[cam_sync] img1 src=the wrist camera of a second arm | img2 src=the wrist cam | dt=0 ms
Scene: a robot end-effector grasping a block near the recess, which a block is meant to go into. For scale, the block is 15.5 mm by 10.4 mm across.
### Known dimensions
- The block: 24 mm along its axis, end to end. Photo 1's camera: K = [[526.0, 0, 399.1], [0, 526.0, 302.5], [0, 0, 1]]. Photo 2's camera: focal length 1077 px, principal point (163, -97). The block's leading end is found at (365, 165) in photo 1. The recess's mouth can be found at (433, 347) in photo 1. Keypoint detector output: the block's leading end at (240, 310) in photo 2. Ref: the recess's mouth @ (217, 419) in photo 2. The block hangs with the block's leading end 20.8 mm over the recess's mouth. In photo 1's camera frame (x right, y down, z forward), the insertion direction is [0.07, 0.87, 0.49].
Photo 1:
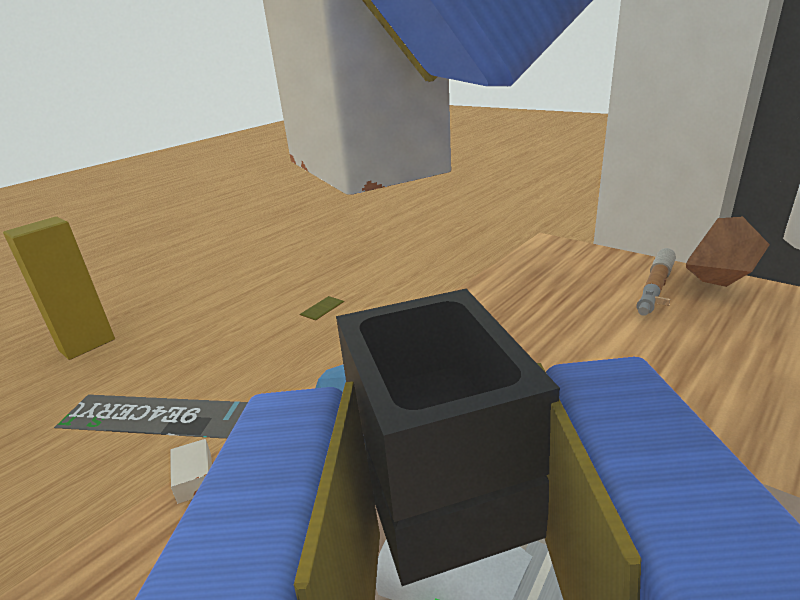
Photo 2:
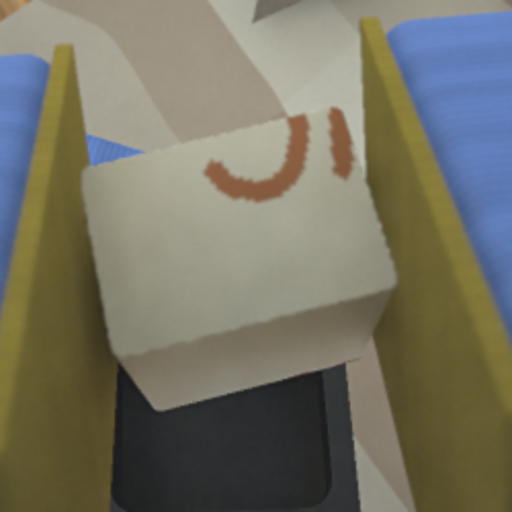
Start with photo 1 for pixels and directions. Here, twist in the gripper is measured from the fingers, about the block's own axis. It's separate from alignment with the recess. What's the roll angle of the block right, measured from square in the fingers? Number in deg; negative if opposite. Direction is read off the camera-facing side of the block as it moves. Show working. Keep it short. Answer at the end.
Across its tip, its midline runs from (315, 176) to (411, 155)
Square in the fingers, that would run from (312, 174) to (415, 157)
So it's rolled about 9° right
=> 9
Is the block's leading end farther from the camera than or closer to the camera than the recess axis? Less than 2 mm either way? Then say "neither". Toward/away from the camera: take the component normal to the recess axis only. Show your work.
Tip at (365, 165), recess at (433, 347)
Gap along the axis ≈ 20.8 mm
Pushed straight in, it lands at (384, 344)
Its miss has a component of 6.6 px farther from the camera
Scale that way ≈ 4.85 px/mm
Offset = 6.6 / 4.85 = 1.4 mm
=> neither
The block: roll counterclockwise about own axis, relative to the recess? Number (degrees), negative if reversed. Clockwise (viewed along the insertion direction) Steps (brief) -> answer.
Across its tip, its midline runs from (315, 176) to (411, 155)
Matched to the recess, that would run from (312, 173) to (415, 158)
So it's rolled about 11° counterclockwise
=> 11
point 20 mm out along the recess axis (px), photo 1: (424, 173)
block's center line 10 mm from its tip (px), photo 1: (352, 52)
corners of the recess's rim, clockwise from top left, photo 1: (355, 320), (457, 298), (529, 380), (399, 415)
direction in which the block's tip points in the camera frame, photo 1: [0.07, 0.87, 0.49]
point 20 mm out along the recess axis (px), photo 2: (206, 388)
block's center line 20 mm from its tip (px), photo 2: (234, 242)
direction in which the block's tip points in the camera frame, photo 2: [0.08, 0.52, 0.85]
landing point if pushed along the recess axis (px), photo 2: (245, 356)
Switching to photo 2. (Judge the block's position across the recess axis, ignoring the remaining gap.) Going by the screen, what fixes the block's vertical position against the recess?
Bring it lower
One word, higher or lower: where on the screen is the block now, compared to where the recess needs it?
higher
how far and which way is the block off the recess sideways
2.7 mm right
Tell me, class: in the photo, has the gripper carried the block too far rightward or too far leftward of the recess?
It has carried it too far rightward.
